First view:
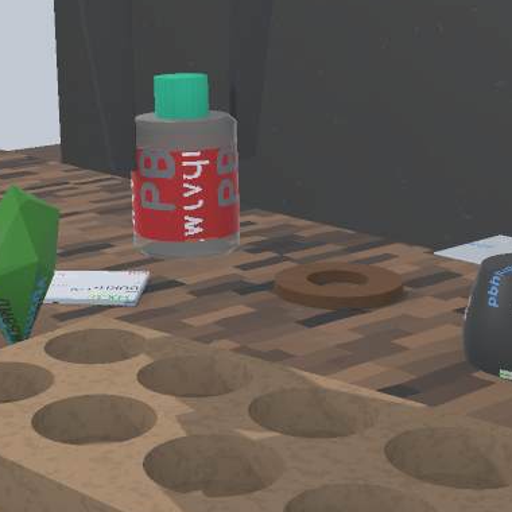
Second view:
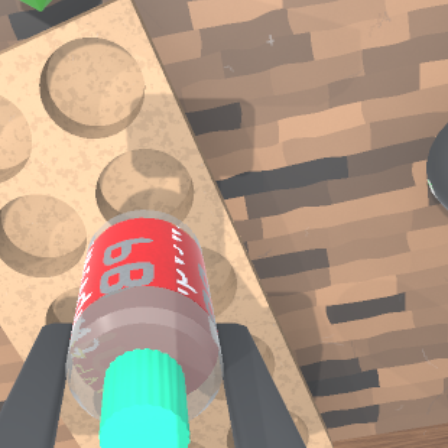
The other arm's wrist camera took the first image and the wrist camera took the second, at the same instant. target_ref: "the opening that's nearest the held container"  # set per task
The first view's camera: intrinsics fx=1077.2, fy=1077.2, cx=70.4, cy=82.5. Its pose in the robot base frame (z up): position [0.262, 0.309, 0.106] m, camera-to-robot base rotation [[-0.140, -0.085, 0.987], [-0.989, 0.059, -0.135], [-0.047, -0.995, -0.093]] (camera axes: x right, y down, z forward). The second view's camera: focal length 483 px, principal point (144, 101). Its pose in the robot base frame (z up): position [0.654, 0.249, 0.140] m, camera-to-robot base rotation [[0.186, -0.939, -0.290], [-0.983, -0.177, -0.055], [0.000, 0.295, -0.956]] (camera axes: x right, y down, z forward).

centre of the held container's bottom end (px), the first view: (187, 248)
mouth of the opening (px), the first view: (194, 375)
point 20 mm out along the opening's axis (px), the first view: (191, 311)
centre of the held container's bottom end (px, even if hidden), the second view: (144, 256)
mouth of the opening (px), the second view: (144, 194)
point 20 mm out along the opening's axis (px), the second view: (144, 224)
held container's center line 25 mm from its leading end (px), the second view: (144, 323)
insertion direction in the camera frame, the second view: [0.00, -0.29, 0.96]
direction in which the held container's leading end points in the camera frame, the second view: [0.00, -0.30, 0.95]
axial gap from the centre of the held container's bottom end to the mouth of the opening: 39.1 mm
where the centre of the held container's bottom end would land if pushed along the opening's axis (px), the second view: (144, 190)
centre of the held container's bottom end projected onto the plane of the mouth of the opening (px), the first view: (191, 373)

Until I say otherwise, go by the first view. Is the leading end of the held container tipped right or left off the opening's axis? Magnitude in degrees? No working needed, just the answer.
0 deg

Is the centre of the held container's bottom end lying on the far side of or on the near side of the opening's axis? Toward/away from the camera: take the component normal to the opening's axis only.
far side

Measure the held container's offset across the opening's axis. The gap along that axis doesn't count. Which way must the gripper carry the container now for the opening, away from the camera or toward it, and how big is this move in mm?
Toward the camera, 1.3 mm.

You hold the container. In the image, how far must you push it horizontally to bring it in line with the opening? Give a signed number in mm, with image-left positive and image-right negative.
-0.7 mm

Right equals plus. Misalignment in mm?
-0.7 mm

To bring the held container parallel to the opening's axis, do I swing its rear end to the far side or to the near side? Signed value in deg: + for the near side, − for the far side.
0

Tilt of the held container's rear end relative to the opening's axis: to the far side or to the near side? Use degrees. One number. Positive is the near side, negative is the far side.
0
